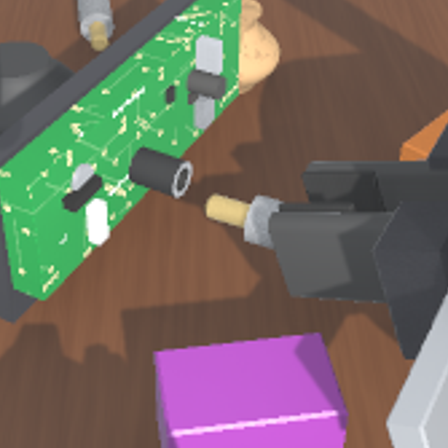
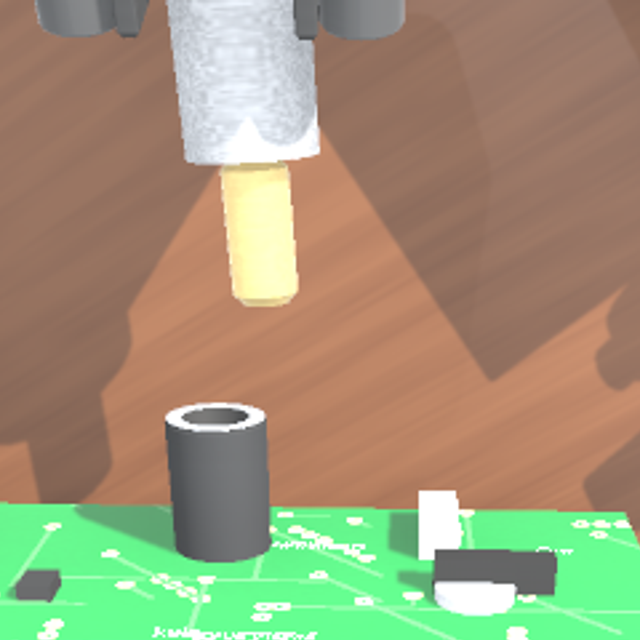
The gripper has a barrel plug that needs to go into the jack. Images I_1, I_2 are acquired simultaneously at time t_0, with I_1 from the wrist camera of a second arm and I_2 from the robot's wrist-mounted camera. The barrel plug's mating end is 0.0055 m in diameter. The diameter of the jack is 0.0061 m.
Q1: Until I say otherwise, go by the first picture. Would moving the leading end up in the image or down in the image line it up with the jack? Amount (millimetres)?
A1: 3.5 mm up

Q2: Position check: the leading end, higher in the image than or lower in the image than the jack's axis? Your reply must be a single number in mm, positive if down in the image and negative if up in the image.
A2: 3.5

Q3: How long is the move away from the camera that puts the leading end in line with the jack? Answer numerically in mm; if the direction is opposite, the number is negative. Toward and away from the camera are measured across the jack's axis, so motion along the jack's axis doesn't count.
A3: 3.5

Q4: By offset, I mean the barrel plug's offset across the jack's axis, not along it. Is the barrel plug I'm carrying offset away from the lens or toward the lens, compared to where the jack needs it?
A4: It's offset toward the lens.

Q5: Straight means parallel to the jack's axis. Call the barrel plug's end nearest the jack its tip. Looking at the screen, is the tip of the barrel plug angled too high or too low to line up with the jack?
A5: Too low

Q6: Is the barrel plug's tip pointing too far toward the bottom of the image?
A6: Yes

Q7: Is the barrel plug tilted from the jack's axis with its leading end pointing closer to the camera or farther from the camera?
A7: Closer

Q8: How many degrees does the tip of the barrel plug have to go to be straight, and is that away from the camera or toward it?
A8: 2°, away from the camera

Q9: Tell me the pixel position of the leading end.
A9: (208, 204)

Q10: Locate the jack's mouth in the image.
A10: (182, 179)

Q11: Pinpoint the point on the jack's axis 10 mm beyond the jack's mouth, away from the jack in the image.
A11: (220, 192)

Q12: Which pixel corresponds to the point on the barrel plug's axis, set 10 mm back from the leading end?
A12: (249, 216)

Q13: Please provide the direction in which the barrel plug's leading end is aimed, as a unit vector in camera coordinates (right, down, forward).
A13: [-0.91, -0.26, 0.33]

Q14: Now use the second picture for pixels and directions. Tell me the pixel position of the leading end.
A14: (266, 302)

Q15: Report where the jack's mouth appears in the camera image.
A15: (215, 416)

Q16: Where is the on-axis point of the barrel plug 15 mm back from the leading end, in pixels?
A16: (247, 98)

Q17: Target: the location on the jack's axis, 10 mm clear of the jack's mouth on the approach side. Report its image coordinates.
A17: (207, 297)

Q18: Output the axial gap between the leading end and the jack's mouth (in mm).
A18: 9.6

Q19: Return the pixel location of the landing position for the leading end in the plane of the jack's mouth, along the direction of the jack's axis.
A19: (271, 416)

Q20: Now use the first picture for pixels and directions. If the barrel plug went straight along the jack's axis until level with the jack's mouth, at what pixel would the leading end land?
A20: (171, 192)

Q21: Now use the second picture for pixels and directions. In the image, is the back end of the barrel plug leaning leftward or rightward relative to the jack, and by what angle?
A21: Leftward, 3°
